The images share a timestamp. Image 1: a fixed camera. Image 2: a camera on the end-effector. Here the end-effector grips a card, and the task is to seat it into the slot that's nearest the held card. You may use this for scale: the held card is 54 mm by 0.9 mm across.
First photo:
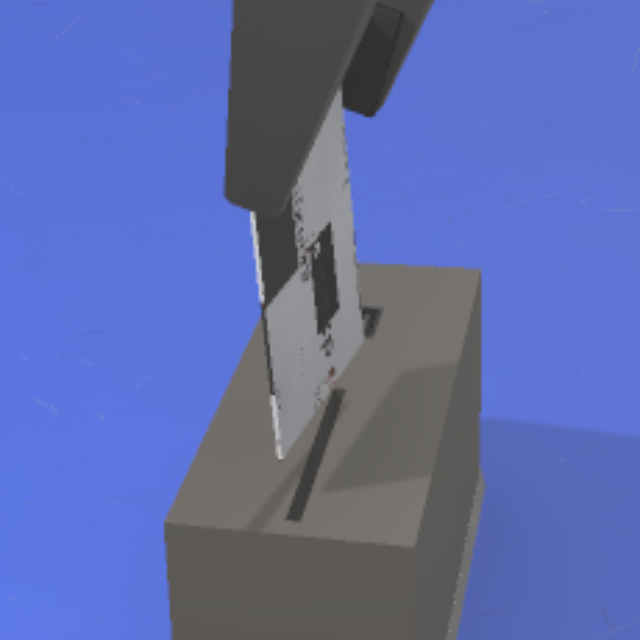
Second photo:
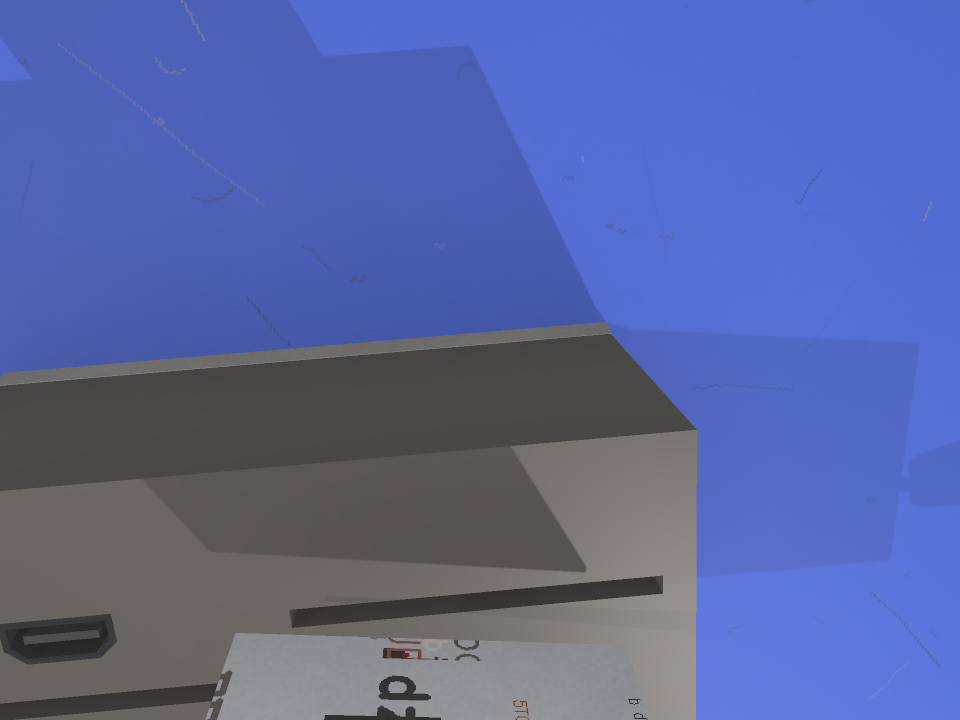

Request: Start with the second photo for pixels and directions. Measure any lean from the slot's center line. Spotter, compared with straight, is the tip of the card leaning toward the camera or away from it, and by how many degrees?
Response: Toward the camera, 3.5°
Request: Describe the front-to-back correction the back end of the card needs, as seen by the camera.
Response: Leaning toward the camera
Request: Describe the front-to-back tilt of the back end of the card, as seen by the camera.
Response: Leaning away from the camera
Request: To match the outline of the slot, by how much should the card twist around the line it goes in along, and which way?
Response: Anticlockwise, 8.8°.
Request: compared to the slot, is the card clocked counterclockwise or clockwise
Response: clockwise
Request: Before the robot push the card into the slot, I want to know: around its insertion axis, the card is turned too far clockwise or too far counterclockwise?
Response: Too far clockwise
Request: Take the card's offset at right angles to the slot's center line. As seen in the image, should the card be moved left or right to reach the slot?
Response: Right
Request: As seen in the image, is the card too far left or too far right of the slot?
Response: Too far left
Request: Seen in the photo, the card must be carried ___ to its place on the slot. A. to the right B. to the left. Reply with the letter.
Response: A
